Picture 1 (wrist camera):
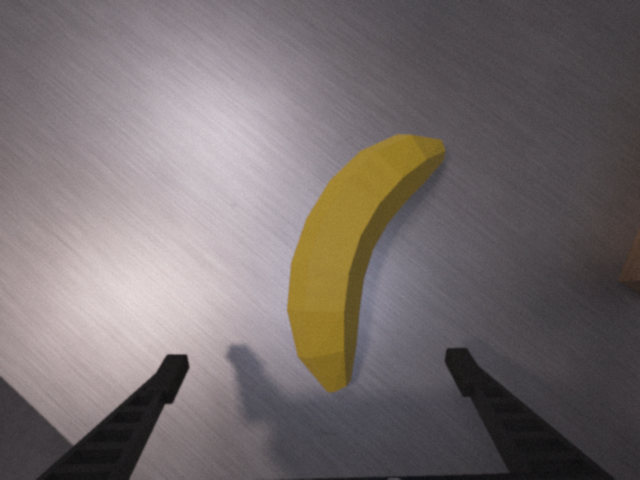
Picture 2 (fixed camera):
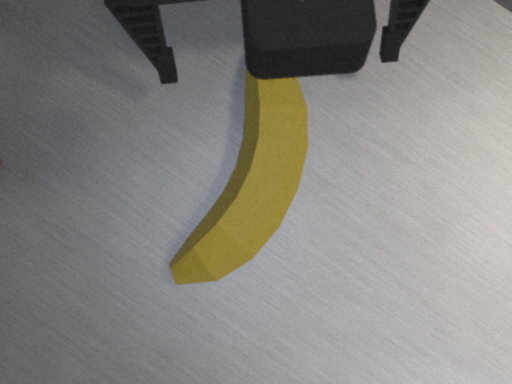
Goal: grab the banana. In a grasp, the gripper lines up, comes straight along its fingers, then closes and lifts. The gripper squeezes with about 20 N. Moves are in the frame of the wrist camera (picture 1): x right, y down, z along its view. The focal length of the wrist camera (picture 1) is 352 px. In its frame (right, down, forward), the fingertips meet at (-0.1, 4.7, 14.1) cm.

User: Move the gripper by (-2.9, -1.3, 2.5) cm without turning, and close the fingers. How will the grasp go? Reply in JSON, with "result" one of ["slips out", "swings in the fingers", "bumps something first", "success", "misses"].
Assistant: {"result": "success"}
